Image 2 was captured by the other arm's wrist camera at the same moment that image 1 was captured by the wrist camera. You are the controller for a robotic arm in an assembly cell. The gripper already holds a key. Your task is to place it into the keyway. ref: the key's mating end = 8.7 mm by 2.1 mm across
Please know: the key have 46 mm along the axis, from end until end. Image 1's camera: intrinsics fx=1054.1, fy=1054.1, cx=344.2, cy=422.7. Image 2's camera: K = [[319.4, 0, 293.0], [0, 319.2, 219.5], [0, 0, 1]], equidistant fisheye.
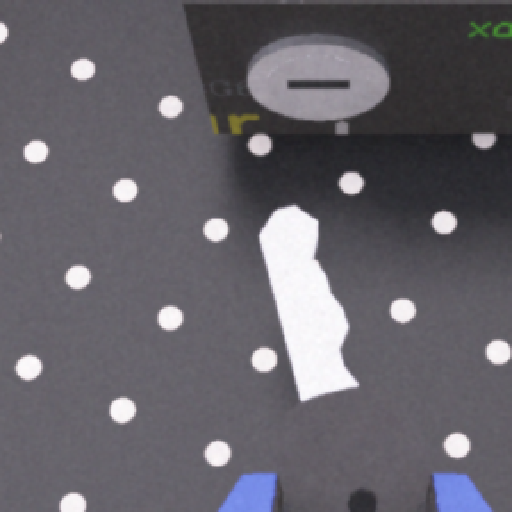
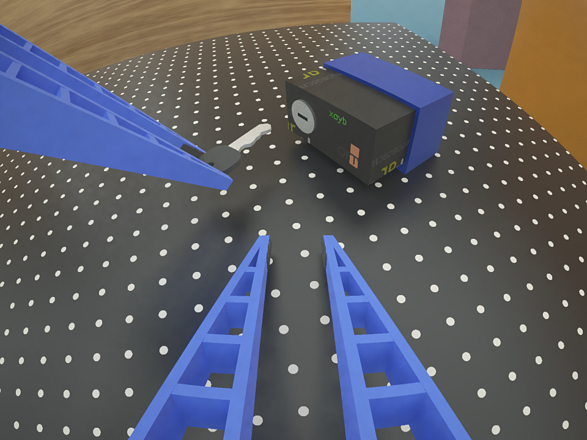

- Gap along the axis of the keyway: 2.0 cm
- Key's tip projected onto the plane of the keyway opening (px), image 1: [287, 83]
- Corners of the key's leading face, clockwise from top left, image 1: [276, 210], [294, 206], [295, 212], [277, 216]
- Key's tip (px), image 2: [269, 125]
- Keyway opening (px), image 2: [302, 117]
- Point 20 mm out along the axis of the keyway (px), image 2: [273, 129]
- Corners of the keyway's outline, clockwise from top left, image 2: [297, 112], [307, 118], [307, 121], [297, 115]
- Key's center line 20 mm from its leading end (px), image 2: [243, 143]
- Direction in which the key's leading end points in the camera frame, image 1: [-0.25, -0.94, 0.21]
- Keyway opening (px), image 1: [318, 84]
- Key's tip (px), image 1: [285, 211]
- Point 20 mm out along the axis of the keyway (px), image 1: [317, 214]
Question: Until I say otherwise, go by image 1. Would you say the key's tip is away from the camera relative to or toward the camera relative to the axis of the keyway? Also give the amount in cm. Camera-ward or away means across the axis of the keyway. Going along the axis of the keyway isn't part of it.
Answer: 0.0 cm
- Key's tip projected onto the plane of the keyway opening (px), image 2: [297, 113]
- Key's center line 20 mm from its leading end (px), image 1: [320, 344]
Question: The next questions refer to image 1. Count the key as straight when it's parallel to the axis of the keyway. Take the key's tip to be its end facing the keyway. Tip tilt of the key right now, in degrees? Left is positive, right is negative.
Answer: +14°
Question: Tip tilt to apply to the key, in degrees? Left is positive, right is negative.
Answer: -14°
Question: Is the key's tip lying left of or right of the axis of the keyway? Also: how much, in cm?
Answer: 0.4 cm left
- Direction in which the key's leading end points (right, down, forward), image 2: [0.62, -0.62, 0.49]
